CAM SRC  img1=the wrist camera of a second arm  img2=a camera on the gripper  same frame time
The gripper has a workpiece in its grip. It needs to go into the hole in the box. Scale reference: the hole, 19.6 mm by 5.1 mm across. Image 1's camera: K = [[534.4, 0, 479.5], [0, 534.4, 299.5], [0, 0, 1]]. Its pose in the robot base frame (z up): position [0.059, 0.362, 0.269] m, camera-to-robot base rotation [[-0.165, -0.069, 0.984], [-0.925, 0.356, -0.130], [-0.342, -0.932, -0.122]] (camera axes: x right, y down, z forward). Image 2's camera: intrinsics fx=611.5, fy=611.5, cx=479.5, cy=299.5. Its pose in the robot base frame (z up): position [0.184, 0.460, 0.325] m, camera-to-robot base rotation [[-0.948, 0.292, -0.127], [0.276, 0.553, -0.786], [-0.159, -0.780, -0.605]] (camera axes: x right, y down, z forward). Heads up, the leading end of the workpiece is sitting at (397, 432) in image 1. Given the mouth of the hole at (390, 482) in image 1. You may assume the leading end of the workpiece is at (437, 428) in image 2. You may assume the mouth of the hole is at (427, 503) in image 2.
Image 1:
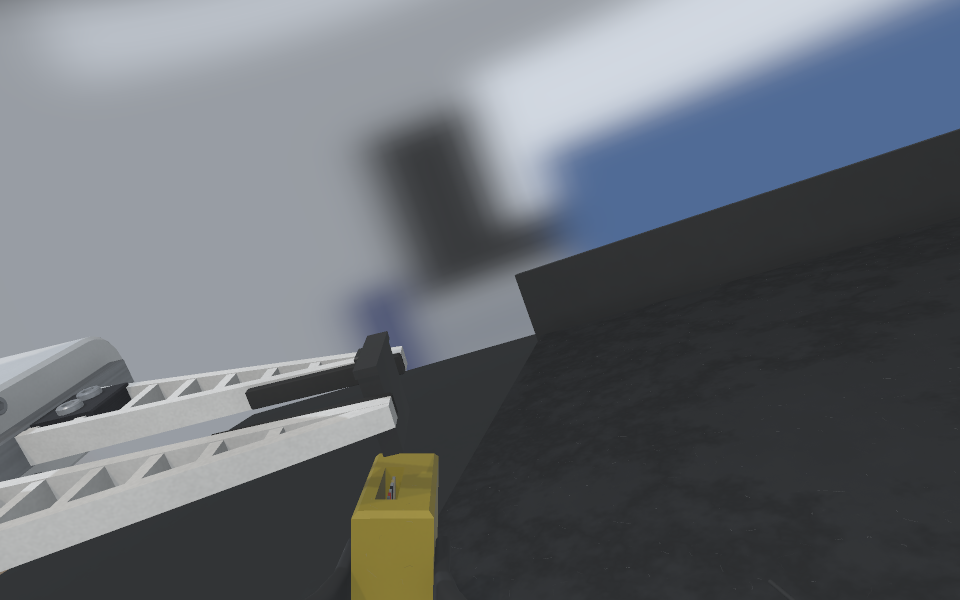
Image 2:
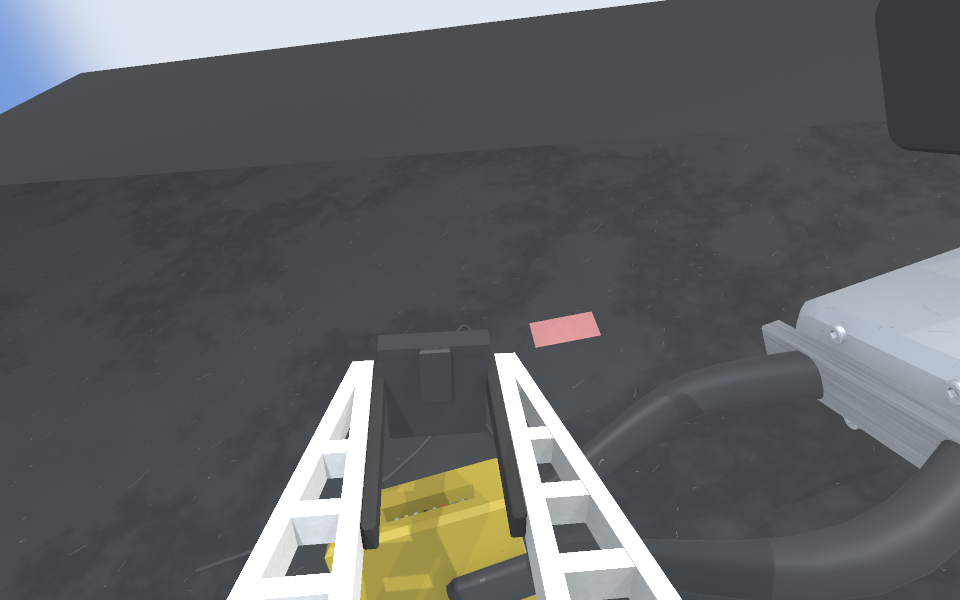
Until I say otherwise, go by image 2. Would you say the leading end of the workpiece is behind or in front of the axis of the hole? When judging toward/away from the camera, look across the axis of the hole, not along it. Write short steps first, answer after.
Image 2: leading end at (437, 428), hole at (427, 503)
Image 1: leading end at (397, 432), hole at (390, 482)
Let g be the gap along the axis, d the offset away from image 2's camera, and s the offset to the right in image 2
s ≈ 6.4 mm
In image 2 it looks 12.9 mm out along the axis: 0.84 g + 0.54 d - 0.02 s = 12.9
In image 1 it looks 1.5 mm across the axis (right is positive): 1.0 d + 0.03 s = 1.5
Solving: g = 14.7 mm, d = 1.3 mm
Final answer: Behind

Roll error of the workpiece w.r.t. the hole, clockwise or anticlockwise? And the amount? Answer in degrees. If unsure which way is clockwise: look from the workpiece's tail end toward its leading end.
1° clockwise

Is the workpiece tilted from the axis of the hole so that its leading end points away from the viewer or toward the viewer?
Away

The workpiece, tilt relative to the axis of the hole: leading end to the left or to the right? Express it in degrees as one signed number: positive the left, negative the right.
11

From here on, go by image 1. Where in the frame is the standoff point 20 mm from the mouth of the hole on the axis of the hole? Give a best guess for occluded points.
(391, 402)

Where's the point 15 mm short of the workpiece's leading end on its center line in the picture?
(379, 376)

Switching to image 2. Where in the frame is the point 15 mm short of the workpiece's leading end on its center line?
(435, 369)

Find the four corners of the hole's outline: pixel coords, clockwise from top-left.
(382, 509), (473, 483), (475, 497), (380, 524)

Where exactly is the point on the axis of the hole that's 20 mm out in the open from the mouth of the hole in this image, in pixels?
(399, 418)

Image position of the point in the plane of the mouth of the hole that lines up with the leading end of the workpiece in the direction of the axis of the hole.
(456, 489)

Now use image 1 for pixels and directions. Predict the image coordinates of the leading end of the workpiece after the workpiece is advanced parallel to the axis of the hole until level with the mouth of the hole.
(397, 492)

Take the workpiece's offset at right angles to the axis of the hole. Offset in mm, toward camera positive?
6.4 mm

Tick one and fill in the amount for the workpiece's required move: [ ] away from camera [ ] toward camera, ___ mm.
Away from camera, 6.4 mm

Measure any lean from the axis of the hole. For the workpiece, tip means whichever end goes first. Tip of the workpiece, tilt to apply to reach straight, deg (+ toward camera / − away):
12°

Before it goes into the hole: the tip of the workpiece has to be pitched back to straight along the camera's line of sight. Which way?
Toward the lens

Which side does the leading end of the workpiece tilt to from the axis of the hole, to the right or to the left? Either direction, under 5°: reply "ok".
Right

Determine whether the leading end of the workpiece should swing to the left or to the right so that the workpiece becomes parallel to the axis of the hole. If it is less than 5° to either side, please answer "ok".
Left
